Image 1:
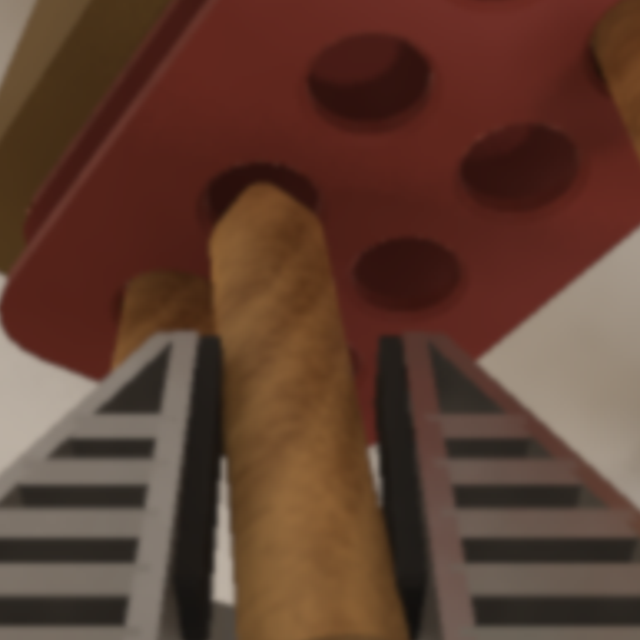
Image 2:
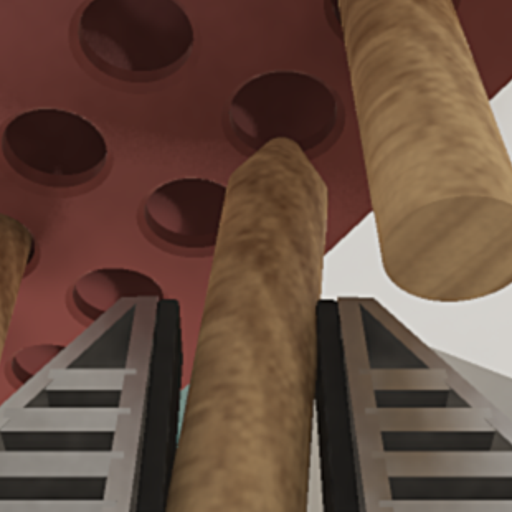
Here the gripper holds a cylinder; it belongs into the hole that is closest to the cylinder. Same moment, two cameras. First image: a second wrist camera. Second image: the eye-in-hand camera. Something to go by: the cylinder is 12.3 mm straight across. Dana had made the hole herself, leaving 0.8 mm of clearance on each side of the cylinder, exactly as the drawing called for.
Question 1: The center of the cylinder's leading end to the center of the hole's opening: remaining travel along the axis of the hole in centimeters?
0.17 cm
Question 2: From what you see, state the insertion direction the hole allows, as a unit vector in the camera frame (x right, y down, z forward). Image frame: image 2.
[0.00, -0.57, 0.82]
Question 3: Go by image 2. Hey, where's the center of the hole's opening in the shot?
x=283, y=119
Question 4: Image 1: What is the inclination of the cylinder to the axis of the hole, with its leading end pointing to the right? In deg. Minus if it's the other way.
-7
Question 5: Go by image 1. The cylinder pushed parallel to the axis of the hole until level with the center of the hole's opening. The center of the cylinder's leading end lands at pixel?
x=261, y=188
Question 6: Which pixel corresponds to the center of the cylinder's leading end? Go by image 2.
x=282, y=150
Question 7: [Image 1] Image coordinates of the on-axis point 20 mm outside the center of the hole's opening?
x=255, y=350
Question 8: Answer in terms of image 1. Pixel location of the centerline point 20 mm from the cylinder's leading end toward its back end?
x=279, y=331
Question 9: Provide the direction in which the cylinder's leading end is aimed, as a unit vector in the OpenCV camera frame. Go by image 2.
[0.12, -0.62, 0.78]
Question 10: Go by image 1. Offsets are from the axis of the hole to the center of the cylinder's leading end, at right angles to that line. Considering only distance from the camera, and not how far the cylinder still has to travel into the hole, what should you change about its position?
Move it farther from the camera
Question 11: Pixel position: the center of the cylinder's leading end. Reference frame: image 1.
x=261, y=199
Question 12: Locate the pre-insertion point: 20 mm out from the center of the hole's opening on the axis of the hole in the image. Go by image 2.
x=290, y=238
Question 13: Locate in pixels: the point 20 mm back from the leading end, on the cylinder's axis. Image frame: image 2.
x=266, y=279
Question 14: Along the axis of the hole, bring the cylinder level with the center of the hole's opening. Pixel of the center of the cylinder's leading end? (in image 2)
x=282, y=141
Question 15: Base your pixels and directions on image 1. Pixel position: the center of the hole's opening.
x=262, y=211
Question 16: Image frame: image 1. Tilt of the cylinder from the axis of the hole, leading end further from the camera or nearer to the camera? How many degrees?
further, 4°
